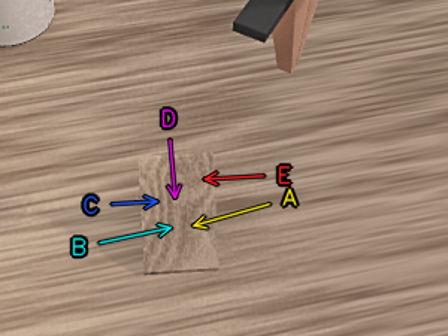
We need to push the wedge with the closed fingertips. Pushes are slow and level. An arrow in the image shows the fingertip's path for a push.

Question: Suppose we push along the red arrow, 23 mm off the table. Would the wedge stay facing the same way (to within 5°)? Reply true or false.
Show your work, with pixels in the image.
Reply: The push goes from [263, 175] to [205, 179].
In the image, it goes mostly left.
The center of mass is at [177, 209]. Projected to the push's height, it's at [177, 202].
The push's line passes above the center of mass.
Pushing left, above the center of mass, turns it counterclockwise.
Answer: false
